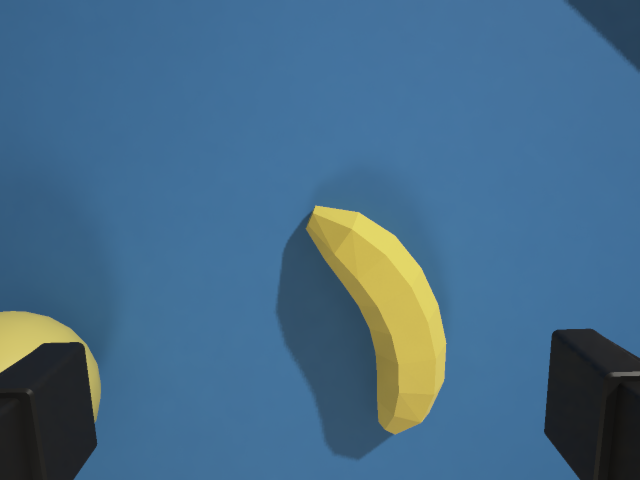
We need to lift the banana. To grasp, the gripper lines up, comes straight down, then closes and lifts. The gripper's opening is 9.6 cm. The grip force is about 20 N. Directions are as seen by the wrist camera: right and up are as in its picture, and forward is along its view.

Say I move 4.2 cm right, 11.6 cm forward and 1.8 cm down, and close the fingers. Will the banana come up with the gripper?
Yes

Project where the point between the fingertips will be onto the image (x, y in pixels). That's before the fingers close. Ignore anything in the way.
(414, 351)

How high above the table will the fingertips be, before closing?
1.1 cm

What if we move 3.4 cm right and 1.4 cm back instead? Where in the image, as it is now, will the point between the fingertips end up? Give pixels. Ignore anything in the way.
(505, 412)

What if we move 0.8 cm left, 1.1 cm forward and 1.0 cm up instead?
(283, 331)

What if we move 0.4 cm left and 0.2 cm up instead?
(299, 378)

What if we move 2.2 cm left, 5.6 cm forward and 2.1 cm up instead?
(250, 271)

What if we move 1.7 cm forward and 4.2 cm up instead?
(320, 198)

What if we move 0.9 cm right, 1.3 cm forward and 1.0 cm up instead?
(358, 330)

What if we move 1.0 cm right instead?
(368, 389)
